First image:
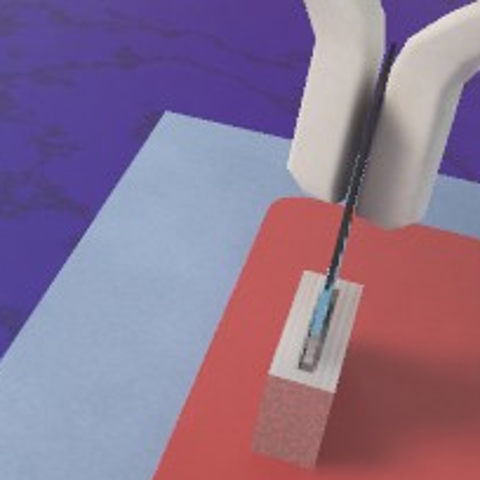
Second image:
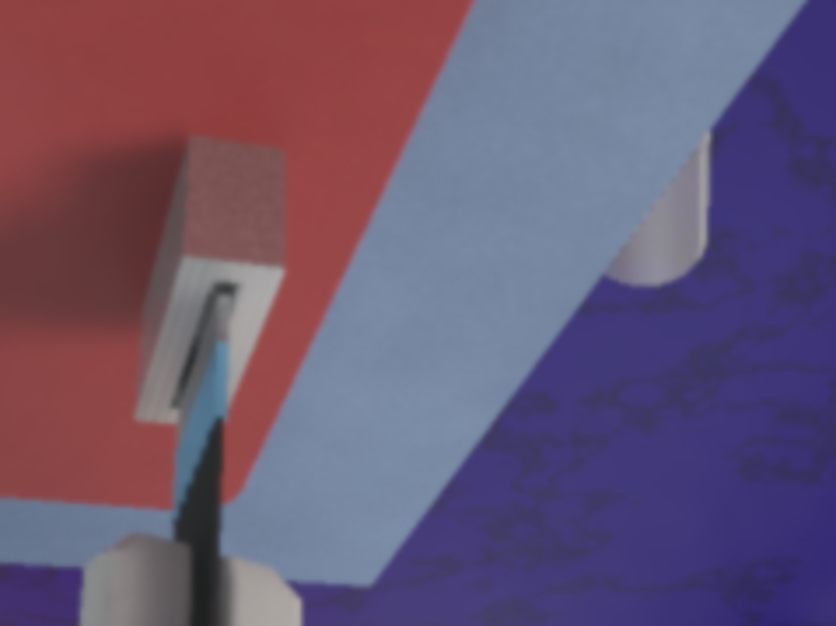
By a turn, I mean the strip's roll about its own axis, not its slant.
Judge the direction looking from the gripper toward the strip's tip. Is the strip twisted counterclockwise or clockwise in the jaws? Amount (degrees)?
23.9° counterclockwise
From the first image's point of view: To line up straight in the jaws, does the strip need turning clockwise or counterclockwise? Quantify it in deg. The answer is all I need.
23.9° clockwise
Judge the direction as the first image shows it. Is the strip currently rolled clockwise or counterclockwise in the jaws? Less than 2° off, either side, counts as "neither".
counterclockwise
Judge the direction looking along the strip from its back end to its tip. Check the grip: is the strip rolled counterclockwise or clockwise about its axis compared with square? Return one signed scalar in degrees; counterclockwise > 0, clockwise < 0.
+23.9
